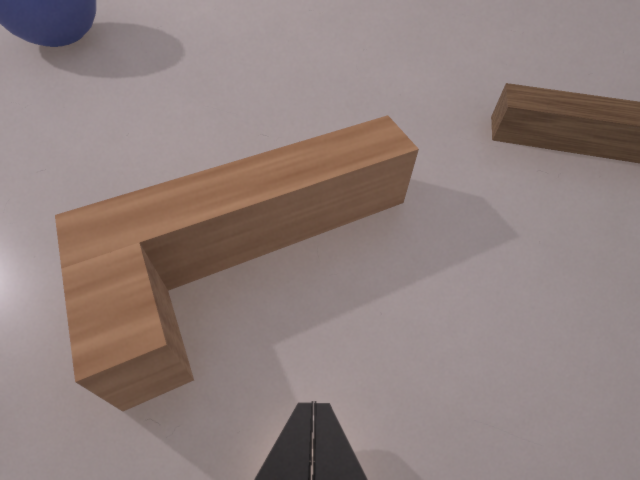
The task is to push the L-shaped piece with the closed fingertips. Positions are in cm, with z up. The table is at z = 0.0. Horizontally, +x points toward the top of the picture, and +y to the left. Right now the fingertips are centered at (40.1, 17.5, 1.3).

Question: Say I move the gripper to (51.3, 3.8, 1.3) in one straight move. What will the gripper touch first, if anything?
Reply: Nothing
